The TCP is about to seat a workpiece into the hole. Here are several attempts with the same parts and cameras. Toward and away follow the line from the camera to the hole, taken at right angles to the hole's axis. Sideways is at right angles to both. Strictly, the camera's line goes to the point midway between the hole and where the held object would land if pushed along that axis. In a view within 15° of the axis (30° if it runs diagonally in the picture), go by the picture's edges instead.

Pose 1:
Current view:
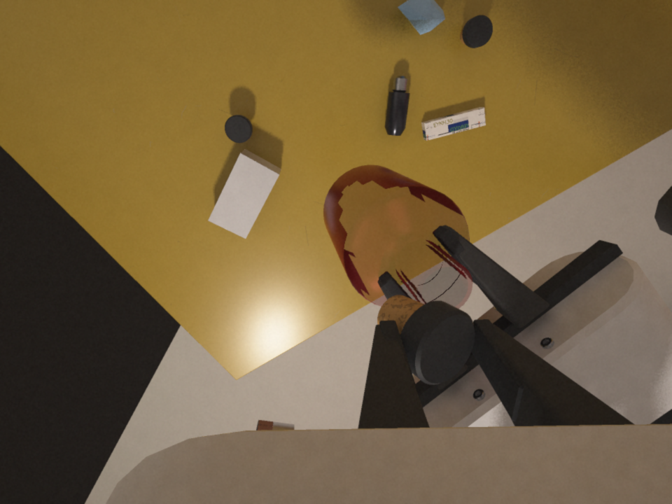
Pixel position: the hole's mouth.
(445, 289)
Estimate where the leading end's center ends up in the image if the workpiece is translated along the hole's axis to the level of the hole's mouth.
(391, 310)

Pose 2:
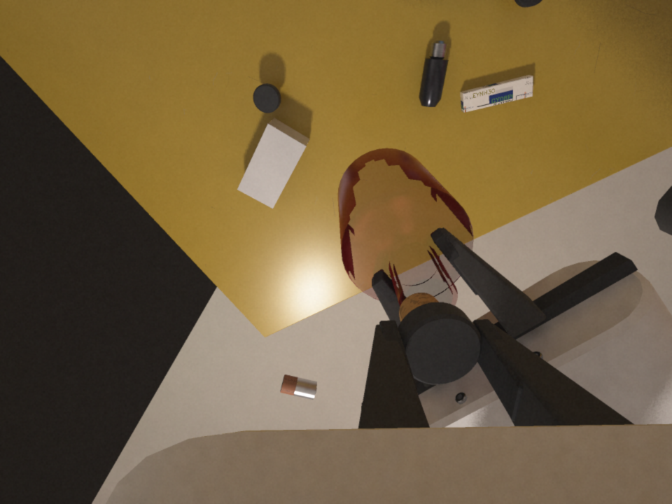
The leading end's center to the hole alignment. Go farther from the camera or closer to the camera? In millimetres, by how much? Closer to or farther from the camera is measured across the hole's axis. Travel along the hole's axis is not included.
Closer, 2 mm
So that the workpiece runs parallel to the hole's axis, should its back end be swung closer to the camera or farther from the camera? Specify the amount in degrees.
Farther, 7 deg
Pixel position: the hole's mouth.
(428, 299)
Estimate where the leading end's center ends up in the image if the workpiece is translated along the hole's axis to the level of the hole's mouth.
(417, 306)

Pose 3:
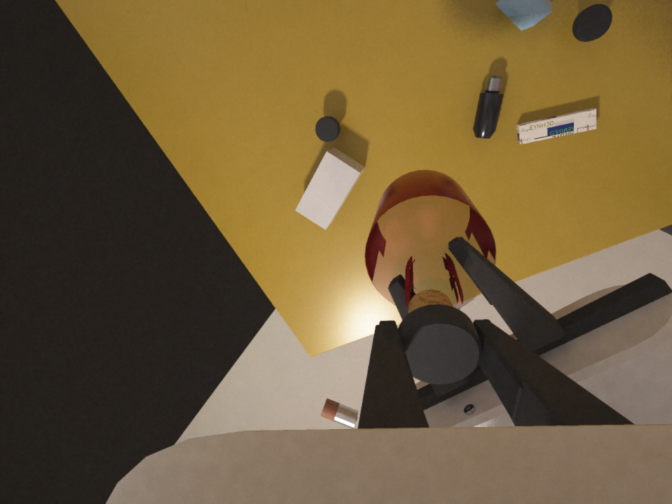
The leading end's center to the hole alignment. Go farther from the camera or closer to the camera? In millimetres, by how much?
0 mm
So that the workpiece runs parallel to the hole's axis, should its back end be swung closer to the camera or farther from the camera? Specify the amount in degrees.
Closer, 4 deg
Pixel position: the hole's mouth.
(433, 298)
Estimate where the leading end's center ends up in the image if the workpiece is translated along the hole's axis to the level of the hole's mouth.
(429, 298)

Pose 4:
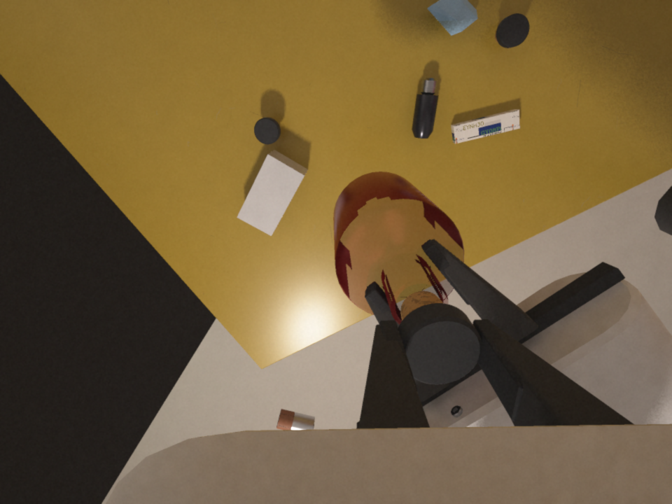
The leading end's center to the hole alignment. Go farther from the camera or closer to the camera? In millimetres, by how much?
0 mm
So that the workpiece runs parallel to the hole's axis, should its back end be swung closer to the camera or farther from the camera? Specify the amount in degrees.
0 deg
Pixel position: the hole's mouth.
(419, 305)
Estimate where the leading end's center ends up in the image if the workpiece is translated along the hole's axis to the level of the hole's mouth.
(419, 305)

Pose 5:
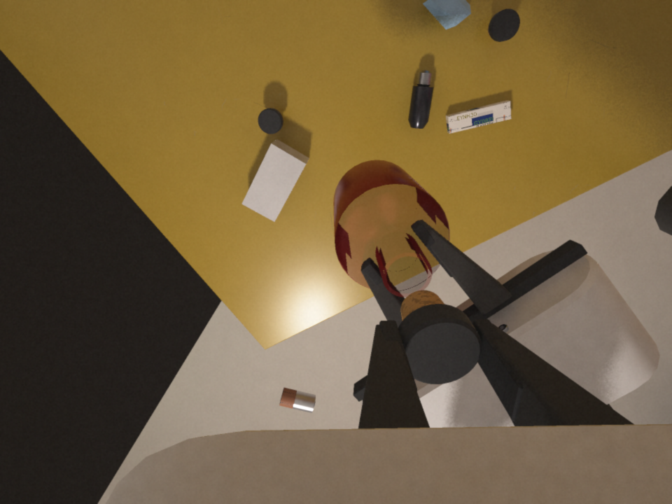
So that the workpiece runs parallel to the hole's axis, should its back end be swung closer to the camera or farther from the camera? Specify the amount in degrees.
0 deg
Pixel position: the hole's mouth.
(407, 275)
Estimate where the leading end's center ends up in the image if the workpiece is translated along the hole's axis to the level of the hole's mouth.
(407, 275)

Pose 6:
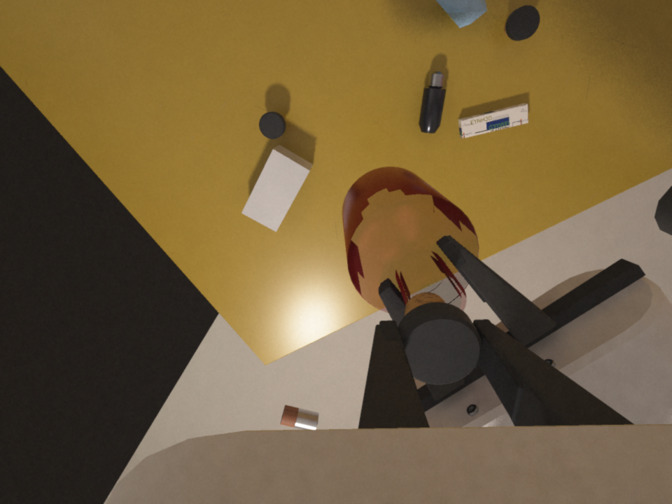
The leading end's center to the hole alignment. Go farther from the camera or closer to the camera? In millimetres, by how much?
Closer, 1 mm
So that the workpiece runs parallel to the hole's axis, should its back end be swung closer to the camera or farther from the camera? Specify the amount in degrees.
Farther, 5 deg
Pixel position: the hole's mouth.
(436, 302)
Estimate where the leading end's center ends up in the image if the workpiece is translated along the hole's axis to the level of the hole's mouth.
(425, 309)
